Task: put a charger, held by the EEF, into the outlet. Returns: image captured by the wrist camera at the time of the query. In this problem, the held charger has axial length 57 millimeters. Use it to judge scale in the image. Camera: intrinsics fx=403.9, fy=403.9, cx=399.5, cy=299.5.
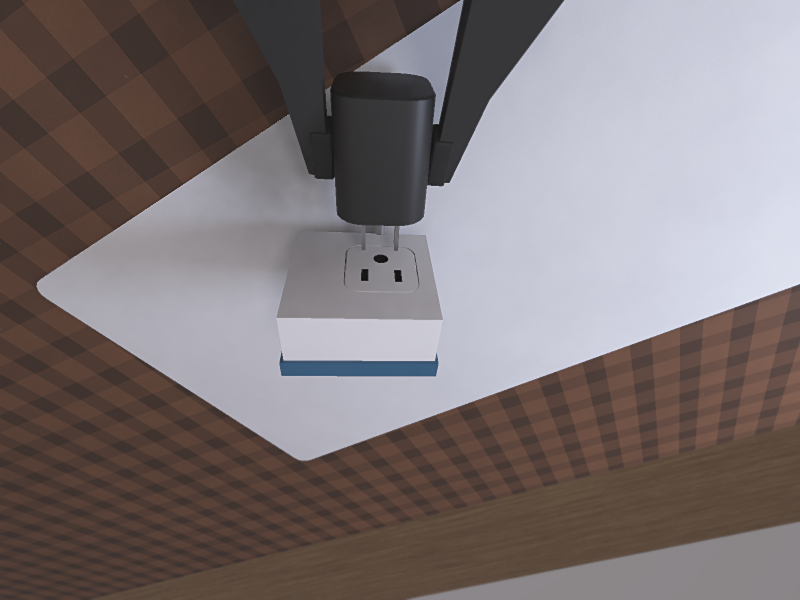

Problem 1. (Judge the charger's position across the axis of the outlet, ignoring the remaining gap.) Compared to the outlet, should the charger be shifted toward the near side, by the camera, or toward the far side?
Toward the near side, 12 mm.

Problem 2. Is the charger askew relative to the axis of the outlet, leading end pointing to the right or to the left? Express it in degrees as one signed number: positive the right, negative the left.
+1.5

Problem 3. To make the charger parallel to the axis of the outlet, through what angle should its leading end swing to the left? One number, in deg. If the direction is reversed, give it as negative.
+1.5
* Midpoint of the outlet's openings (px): (381, 267)
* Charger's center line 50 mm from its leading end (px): (382, 107)
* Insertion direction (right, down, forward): [-0.08, 0.76, 0.65]
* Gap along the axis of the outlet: 5 mm
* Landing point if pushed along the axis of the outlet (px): (379, 250)
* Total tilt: 2.1°
